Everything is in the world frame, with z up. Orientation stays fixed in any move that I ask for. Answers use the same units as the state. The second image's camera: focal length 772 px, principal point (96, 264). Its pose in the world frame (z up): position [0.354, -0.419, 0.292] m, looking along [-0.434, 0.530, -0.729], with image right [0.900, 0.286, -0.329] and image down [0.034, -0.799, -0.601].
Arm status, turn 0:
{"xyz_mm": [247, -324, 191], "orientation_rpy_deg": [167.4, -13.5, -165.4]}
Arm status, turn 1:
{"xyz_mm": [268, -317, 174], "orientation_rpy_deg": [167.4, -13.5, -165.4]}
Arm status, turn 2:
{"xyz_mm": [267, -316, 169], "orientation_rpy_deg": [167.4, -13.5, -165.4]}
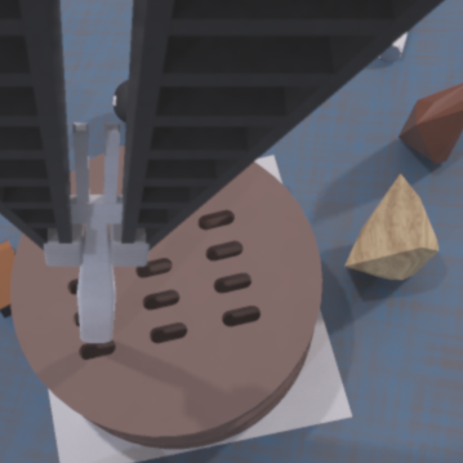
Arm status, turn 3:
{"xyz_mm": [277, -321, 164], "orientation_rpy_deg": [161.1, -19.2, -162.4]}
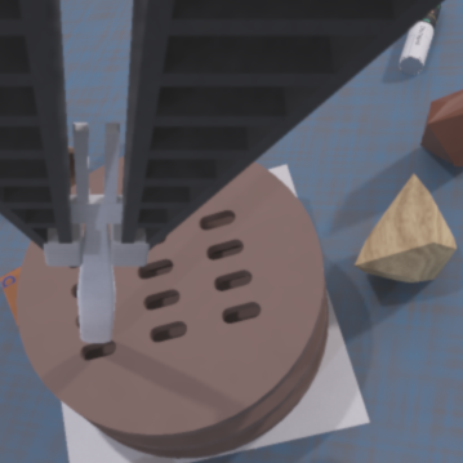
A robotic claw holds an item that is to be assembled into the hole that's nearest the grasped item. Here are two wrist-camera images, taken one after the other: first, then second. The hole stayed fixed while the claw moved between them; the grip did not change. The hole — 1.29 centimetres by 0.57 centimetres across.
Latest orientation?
[161.1, -19.2, -162.4]

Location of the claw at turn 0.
[247, -324, 191]

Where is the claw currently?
[277, -321, 164]

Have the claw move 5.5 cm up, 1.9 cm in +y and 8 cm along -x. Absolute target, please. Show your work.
Now at [277, -321, 164]
Move by [-80, 19, 55]
x: 277 - 80 = 197
y: -321 + 19 = -302
z: 164 + 55 = 219
Final answer: [197, -302, 219]
